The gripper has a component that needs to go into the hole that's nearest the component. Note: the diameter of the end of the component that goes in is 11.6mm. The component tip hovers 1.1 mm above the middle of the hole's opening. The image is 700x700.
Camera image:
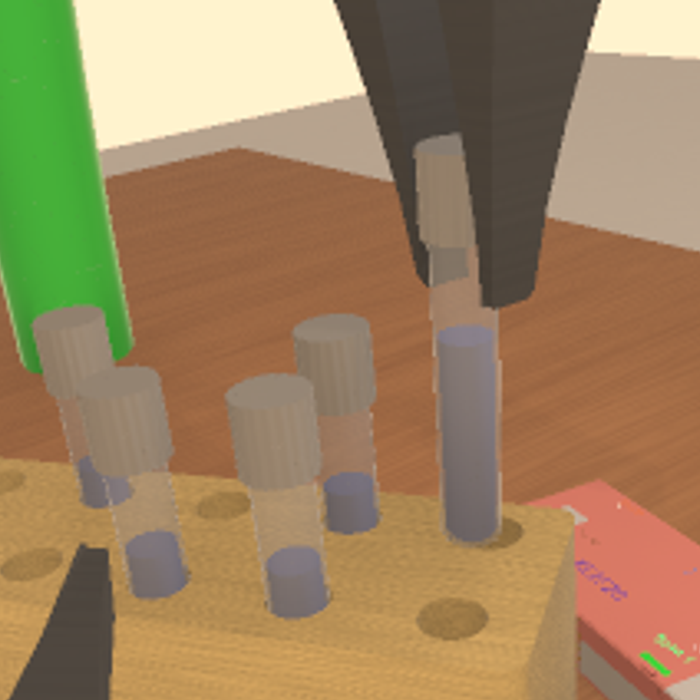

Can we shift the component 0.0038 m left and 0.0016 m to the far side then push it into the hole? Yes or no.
No. That move goes the wrong way. Shift the component 0.0038 m right and 0.0016 m to the far side. Then push it straight in.
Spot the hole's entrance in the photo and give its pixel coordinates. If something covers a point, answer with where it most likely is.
(491, 532)
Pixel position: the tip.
(471, 532)
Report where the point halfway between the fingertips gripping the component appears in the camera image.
(474, 291)
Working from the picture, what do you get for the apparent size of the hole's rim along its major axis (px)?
64
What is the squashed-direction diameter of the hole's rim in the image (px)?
33
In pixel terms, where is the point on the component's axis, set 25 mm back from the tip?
(468, 416)
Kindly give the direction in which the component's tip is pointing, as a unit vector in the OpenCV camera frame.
[0.08, 0.87, 0.48]
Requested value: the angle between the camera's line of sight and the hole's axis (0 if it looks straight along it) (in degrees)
59
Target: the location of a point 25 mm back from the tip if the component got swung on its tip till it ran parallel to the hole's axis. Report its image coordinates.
(465, 415)
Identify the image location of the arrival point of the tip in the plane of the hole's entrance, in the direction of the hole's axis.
(471, 537)
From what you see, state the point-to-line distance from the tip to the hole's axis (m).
0.0041
